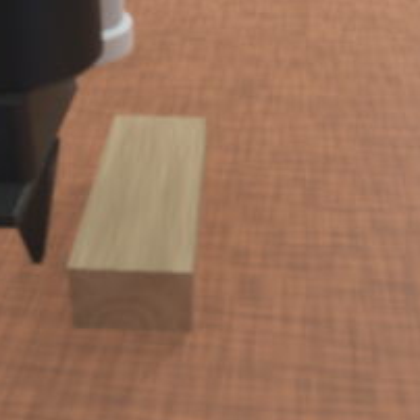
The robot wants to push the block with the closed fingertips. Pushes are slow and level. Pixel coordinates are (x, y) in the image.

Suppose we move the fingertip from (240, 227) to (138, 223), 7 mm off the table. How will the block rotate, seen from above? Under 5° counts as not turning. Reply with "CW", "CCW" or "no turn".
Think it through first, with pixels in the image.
In the image, it goes mostly left.
The center of mass is at (148, 209). Projected to the push's height, it's at (148, 224).
The push's line passes through the center of mass.
Pushing left, through the center of mass, slides it with almost no turn.
Answer: no turn
